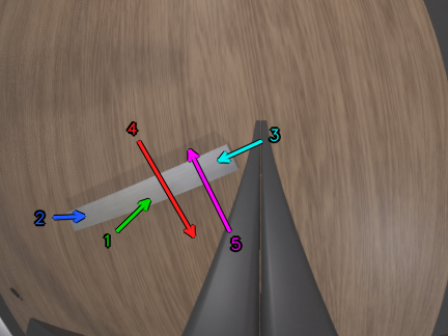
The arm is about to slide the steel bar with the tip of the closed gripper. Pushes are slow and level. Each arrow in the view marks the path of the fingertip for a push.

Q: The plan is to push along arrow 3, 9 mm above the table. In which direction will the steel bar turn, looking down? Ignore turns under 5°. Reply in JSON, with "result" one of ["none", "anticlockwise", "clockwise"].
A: {"result": "none"}
